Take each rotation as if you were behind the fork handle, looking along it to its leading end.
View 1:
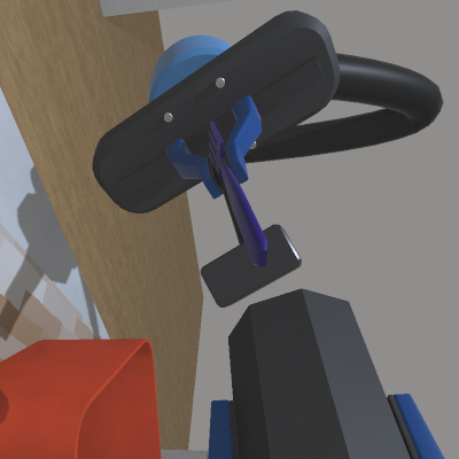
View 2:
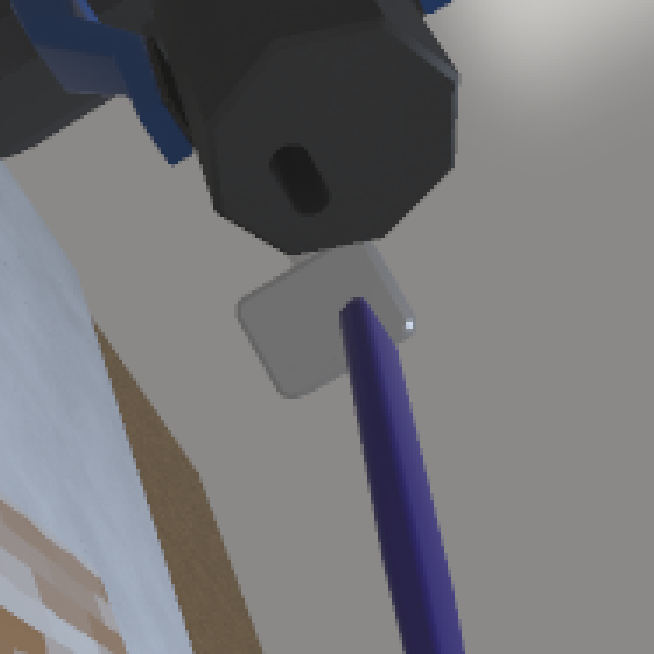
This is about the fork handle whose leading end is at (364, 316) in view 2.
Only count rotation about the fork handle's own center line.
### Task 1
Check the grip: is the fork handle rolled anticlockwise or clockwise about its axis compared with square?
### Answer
Anticlockwise
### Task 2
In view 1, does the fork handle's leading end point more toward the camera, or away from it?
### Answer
Toward
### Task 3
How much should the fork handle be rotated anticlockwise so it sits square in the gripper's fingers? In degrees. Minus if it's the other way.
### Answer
-32
